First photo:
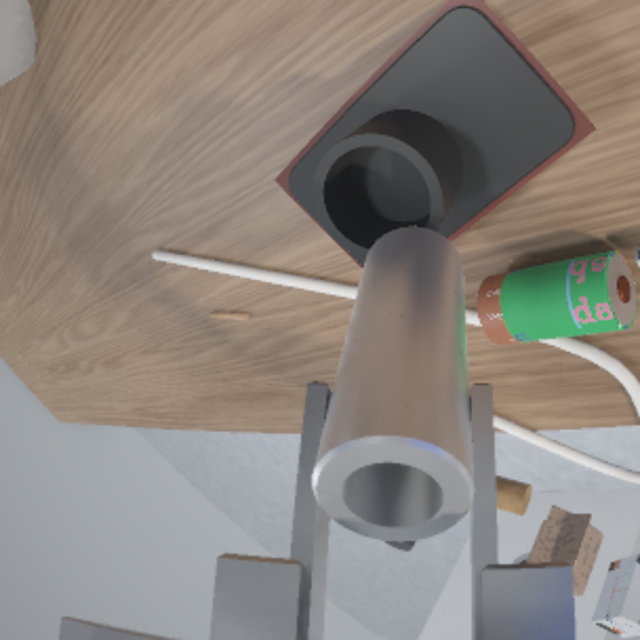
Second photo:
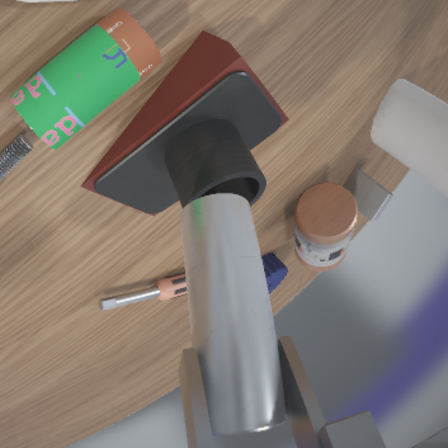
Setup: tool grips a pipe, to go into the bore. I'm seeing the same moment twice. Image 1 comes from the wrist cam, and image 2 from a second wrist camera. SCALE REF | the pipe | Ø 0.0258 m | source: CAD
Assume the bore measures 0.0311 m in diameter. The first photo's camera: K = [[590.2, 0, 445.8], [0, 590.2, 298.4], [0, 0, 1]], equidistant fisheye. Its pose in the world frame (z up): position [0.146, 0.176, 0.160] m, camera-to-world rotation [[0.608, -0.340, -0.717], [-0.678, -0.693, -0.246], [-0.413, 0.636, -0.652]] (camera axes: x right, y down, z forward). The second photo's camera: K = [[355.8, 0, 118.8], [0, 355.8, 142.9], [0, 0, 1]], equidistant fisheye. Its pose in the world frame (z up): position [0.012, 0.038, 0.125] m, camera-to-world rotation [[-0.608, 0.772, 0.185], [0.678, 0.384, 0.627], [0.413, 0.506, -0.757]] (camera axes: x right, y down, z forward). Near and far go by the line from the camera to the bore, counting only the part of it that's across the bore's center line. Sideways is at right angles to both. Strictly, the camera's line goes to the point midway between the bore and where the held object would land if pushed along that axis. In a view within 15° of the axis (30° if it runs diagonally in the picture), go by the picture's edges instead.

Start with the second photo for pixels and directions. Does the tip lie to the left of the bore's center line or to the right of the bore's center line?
left
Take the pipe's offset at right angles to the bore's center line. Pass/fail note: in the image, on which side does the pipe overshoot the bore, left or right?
Left
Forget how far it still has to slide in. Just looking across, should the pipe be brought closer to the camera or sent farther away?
farther away
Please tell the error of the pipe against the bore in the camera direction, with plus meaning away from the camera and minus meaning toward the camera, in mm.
-18.7 mm
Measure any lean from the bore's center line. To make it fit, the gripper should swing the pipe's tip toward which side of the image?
Left
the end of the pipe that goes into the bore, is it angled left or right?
right
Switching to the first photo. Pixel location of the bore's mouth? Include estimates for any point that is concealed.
[375, 200]
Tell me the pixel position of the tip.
[413, 272]
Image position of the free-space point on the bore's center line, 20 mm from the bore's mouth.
[350, 229]
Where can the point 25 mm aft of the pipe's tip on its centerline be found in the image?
[408, 324]
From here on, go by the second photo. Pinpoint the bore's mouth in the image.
[226, 200]
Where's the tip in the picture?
[214, 213]
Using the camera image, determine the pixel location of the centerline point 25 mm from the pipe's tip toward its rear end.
[225, 277]
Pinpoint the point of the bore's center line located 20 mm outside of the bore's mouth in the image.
[244, 240]
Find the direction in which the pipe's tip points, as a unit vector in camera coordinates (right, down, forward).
[0.00, -0.74, 0.68]
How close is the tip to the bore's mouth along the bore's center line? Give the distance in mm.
12.4 mm
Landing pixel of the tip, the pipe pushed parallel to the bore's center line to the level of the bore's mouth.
[203, 186]
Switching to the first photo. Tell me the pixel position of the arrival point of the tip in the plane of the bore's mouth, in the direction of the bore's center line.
[425, 251]
